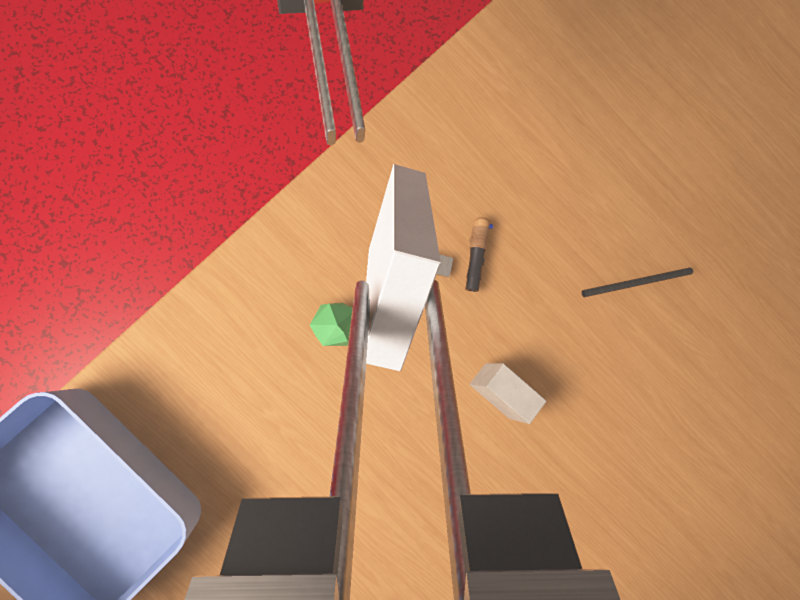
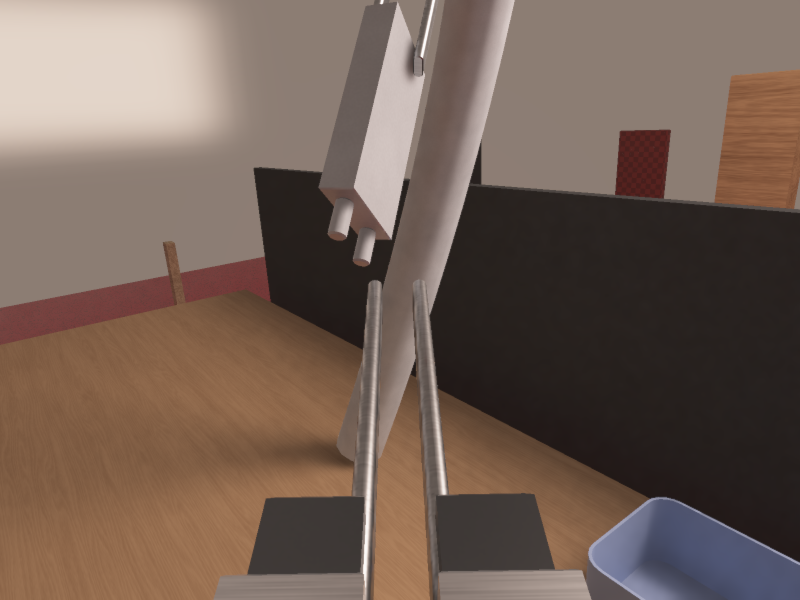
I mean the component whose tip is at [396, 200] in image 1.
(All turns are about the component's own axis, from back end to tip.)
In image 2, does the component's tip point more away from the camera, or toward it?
toward
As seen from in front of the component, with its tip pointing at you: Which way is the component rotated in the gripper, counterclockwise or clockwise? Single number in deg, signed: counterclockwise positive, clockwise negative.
17
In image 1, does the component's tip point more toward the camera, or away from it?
away
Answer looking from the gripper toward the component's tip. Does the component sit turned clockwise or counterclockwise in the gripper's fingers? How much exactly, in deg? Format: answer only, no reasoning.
clockwise, 17°
